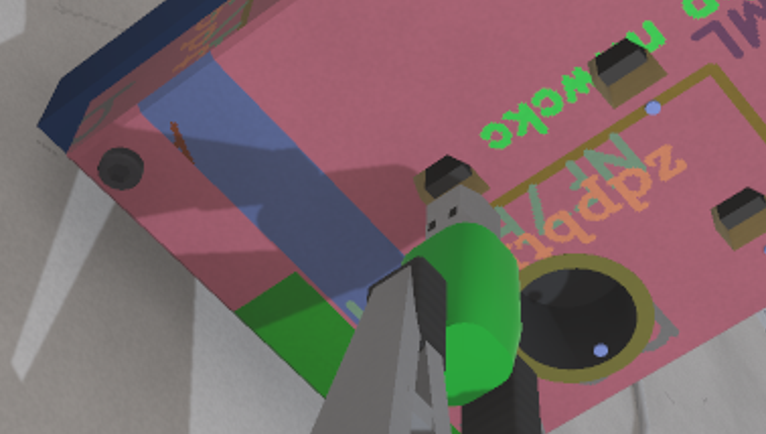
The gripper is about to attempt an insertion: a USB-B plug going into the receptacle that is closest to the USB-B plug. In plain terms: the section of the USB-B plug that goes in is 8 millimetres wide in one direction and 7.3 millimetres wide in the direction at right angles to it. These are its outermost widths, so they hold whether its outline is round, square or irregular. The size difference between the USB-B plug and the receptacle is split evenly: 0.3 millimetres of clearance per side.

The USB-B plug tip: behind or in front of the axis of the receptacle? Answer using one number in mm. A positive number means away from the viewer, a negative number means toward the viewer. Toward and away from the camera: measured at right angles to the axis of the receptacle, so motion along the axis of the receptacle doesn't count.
3

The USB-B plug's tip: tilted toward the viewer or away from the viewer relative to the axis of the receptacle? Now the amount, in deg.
0 deg

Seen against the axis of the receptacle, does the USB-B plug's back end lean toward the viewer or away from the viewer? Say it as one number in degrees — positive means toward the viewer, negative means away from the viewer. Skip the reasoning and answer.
0

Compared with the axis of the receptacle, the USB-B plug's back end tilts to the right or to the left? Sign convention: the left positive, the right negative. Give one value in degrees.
0

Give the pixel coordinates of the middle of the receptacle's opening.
x=448, y=185

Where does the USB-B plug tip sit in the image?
x=460, y=211

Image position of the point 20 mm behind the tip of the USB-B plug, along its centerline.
x=459, y=307

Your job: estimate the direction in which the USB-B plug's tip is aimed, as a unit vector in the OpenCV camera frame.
[0.01, -0.44, 0.90]

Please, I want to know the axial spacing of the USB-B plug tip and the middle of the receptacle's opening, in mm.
2

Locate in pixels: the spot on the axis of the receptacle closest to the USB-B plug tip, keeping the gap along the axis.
x=447, y=195

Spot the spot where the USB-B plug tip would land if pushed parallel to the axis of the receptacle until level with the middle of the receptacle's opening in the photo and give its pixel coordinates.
x=460, y=201

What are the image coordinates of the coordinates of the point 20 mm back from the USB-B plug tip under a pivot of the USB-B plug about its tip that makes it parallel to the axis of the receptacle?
x=459, y=307
